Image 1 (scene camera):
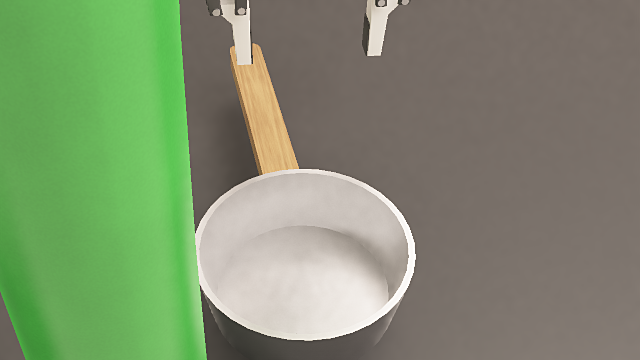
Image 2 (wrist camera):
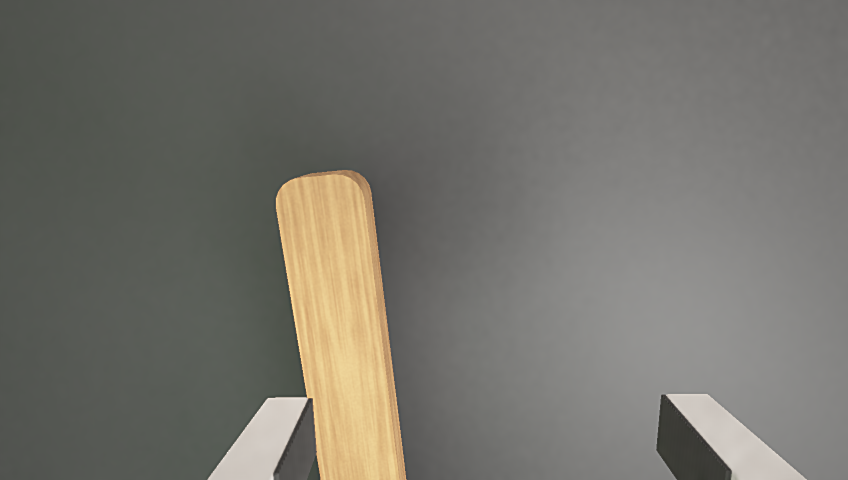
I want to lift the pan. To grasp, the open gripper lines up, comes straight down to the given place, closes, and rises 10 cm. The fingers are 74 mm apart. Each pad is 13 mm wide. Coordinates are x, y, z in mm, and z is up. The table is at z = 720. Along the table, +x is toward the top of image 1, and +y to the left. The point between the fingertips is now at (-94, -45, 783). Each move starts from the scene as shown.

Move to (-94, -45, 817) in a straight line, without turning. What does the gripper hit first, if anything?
Nothing

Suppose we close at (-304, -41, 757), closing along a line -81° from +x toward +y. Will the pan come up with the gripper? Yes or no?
No
